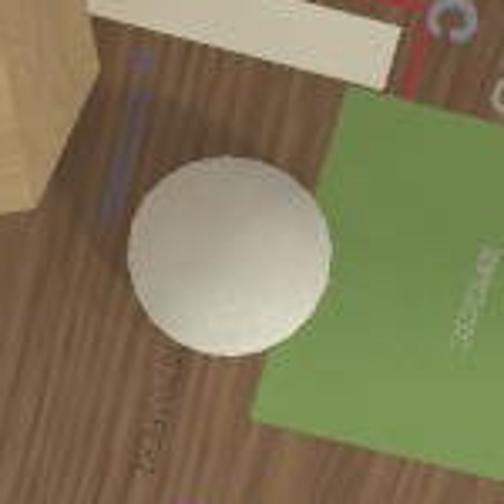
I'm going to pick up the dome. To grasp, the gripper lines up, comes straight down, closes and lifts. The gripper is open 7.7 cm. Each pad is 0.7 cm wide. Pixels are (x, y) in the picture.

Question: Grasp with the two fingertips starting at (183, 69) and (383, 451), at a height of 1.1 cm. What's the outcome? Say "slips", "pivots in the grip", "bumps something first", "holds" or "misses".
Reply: slips
